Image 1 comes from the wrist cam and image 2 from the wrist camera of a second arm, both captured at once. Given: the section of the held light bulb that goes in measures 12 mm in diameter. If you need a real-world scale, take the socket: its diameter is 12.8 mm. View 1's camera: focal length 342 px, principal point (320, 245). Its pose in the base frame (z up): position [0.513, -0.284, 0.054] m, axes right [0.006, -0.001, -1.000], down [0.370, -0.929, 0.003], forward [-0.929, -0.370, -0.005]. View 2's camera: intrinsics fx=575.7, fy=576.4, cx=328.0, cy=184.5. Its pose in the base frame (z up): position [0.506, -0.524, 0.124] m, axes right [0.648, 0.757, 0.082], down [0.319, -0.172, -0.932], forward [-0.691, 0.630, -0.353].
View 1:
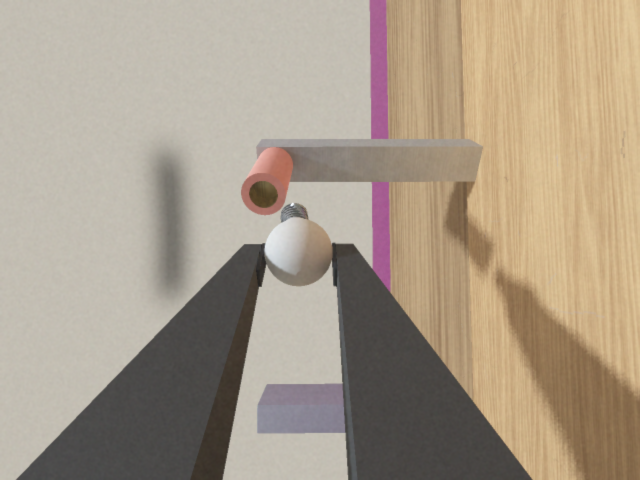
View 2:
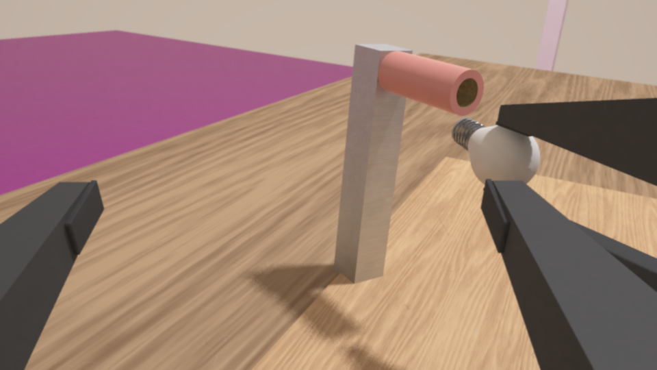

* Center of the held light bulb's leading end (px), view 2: (462, 129)
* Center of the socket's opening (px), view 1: (263, 194)
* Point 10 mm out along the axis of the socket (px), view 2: (485, 98)
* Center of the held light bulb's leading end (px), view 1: (294, 214)
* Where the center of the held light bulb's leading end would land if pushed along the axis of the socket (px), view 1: (294, 208)
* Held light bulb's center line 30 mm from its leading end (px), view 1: (299, 257)
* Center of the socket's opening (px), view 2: (467, 93)
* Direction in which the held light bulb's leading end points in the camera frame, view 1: [-0.13, -0.60, 0.79]

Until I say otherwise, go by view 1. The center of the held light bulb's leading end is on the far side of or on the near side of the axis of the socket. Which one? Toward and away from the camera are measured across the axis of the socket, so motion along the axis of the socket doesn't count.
Far side

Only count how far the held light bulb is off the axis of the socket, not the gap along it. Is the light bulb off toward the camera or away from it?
away

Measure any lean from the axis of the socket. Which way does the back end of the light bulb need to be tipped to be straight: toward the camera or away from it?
The back end needs to be tipped toward the camera.

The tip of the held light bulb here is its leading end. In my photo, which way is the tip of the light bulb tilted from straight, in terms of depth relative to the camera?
Toward the camera
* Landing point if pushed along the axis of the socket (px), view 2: (451, 125)

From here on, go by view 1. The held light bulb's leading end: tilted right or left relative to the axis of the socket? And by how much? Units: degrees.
Left, 9 deg

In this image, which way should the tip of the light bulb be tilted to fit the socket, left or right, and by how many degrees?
Right, 9 degrees
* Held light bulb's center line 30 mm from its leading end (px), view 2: (509, 161)
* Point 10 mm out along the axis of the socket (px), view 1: (260, 203)

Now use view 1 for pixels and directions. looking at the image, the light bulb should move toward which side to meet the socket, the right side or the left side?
the left side

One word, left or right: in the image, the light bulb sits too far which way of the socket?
right
